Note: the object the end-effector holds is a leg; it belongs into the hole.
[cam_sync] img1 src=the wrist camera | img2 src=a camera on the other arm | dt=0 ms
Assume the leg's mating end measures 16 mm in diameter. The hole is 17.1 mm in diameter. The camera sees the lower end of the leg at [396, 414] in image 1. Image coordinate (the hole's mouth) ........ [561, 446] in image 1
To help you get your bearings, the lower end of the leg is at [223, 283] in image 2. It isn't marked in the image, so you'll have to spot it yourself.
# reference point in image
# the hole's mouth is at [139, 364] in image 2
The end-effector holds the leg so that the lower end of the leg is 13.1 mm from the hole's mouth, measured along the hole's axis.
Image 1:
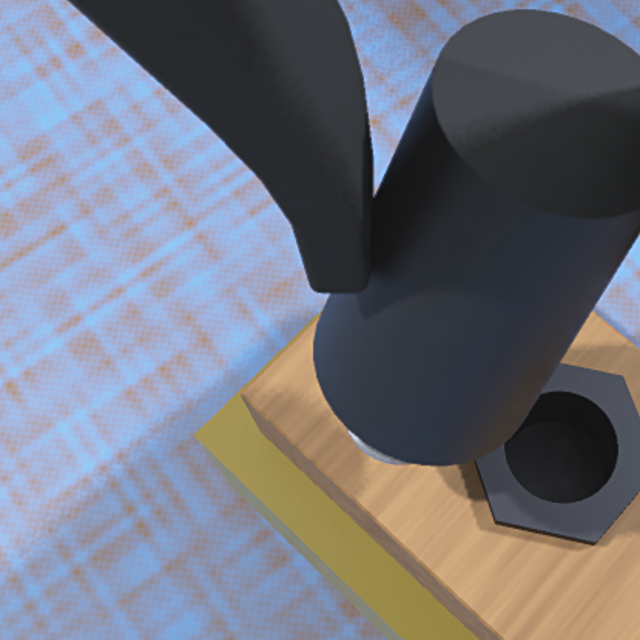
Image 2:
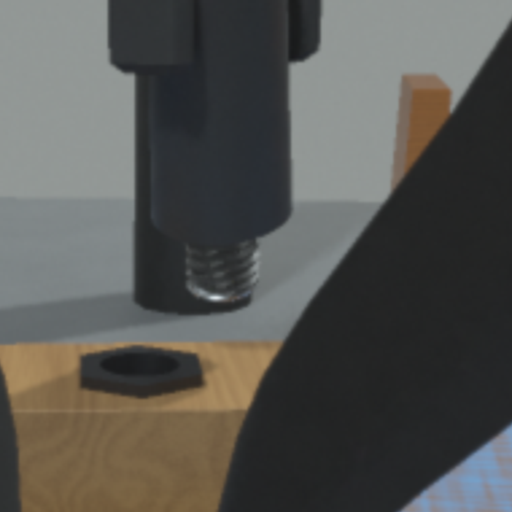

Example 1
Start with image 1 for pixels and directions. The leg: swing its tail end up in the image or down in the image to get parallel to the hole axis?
down
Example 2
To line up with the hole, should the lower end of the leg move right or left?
right
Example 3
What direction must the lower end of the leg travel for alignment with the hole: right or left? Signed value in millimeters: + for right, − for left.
24
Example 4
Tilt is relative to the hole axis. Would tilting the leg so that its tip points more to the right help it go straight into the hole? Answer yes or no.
yes
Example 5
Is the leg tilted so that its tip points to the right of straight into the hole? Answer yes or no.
no
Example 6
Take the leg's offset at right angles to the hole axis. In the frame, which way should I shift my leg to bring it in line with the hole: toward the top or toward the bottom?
bottom
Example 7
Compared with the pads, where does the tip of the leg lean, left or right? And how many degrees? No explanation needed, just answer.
left, 15°
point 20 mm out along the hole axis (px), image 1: [574, 408]
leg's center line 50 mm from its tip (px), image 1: [501, 217]
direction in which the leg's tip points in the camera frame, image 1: [-0.26, 0.54, 0.80]
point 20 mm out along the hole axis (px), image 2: [140, 269]
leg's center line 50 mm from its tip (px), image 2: [218, 51]
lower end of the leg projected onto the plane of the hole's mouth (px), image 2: [220, 342]
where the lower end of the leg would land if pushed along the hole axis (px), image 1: [399, 438]
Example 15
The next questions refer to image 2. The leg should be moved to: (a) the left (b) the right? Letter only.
a
